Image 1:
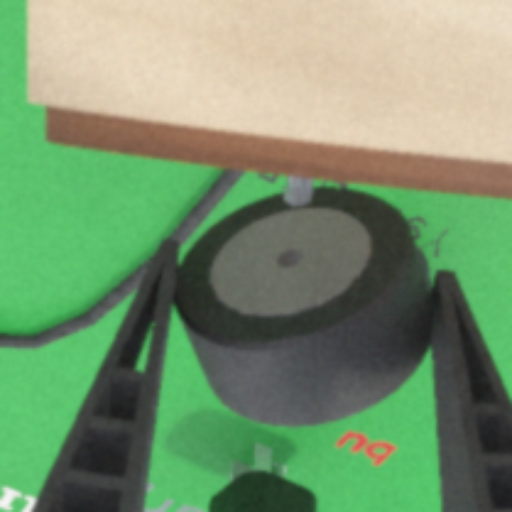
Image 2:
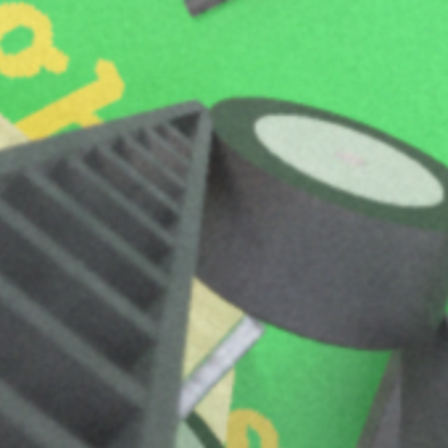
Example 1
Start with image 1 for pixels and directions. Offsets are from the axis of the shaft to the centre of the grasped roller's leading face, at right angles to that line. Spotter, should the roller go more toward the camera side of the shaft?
No
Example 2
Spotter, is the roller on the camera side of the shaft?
Yes
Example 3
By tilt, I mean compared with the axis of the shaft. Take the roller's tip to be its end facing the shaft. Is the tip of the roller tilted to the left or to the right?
The tip is tilted to the left.
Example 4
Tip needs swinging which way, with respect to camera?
Toward the camera.
